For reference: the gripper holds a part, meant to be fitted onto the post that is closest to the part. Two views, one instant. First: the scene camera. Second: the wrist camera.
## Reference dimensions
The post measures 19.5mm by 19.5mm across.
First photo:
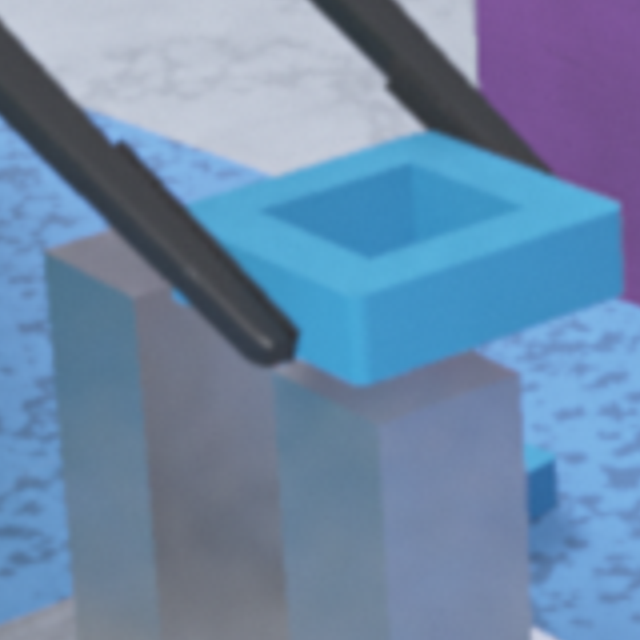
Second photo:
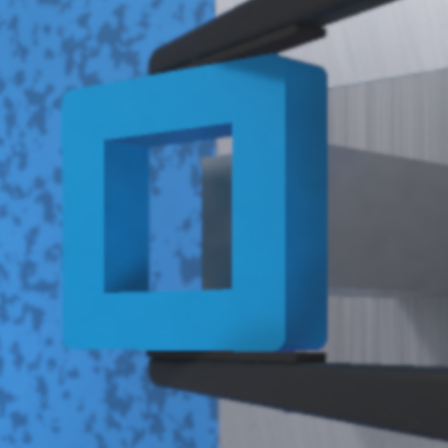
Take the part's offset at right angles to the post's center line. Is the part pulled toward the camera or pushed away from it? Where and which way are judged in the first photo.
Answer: pulled

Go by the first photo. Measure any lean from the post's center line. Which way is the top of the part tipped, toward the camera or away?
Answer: away

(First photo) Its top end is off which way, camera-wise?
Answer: Away from the camera.

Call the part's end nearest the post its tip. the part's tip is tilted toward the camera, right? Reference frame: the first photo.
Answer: yes
